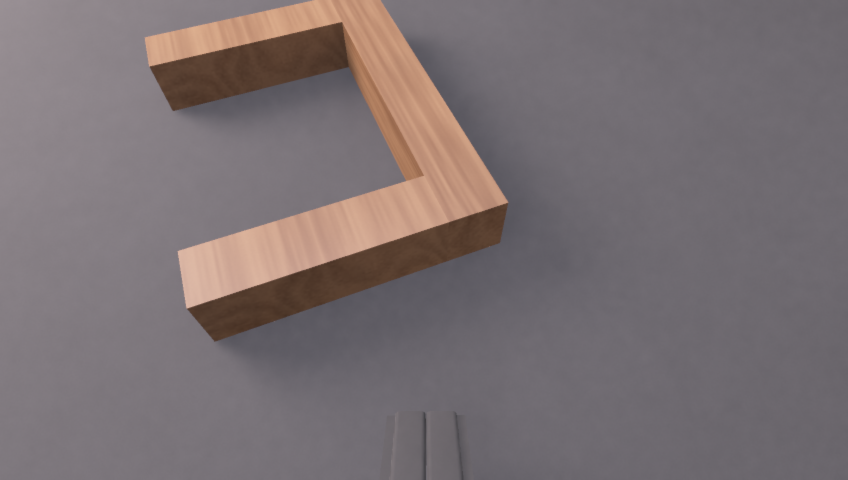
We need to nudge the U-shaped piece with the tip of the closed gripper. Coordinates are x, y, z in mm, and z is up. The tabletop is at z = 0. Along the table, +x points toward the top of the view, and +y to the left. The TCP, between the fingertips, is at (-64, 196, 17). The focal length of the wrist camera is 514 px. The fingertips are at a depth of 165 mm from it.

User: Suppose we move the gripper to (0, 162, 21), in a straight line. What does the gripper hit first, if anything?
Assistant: Nothing

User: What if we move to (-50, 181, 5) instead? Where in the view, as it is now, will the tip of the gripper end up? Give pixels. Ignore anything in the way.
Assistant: (467, 401)

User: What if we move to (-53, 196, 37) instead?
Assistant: (425, 379)

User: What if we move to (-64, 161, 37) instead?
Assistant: (547, 415)

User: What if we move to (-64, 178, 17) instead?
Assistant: (484, 434)

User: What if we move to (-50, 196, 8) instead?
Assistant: (426, 398)
